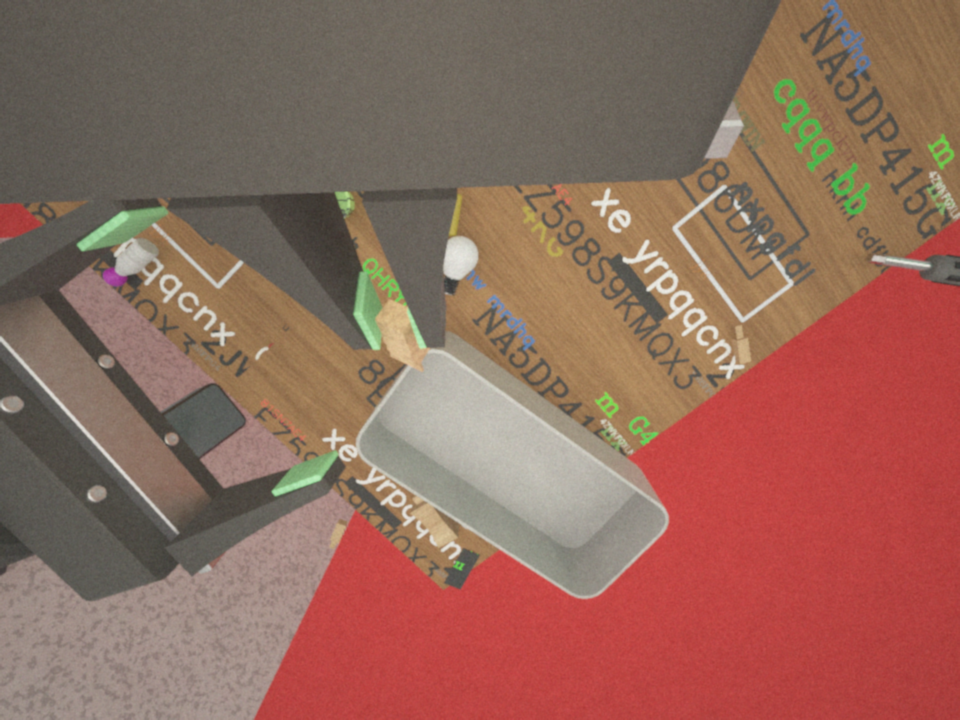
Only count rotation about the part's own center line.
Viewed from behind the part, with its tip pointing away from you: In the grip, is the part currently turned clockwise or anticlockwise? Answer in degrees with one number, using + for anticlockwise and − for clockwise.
-28
